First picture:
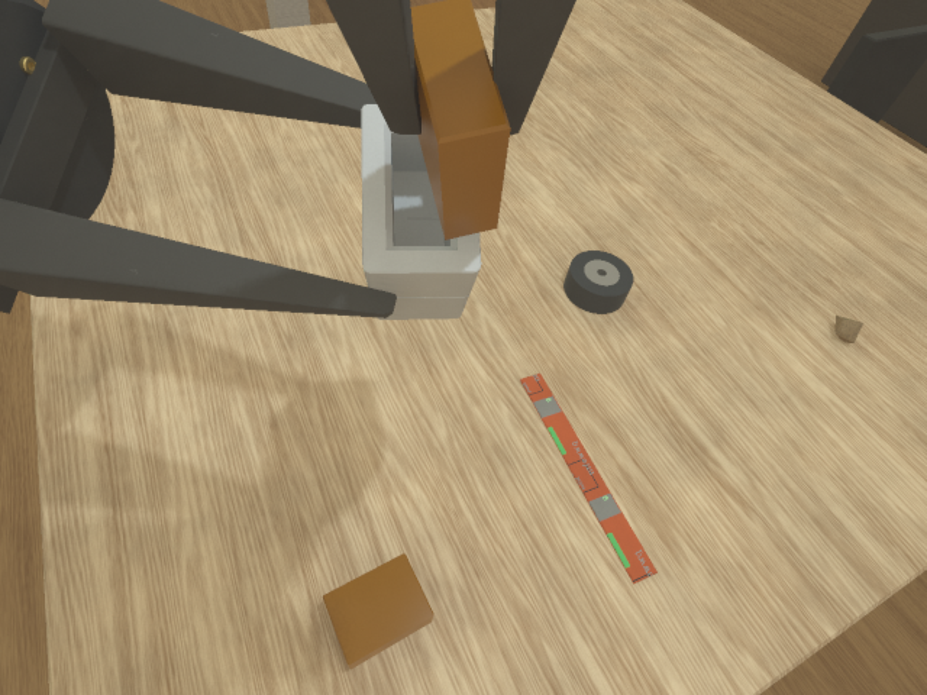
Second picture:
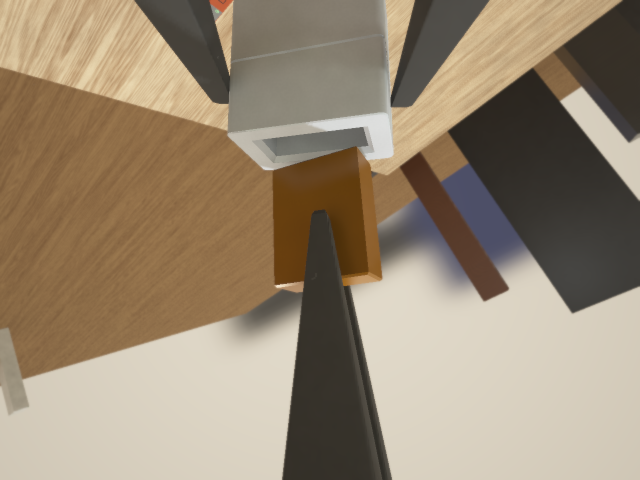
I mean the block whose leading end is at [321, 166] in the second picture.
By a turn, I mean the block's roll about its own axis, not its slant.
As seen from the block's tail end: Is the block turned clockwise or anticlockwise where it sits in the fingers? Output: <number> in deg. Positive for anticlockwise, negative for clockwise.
15
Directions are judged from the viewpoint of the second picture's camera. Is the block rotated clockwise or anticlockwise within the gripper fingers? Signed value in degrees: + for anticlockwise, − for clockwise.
15
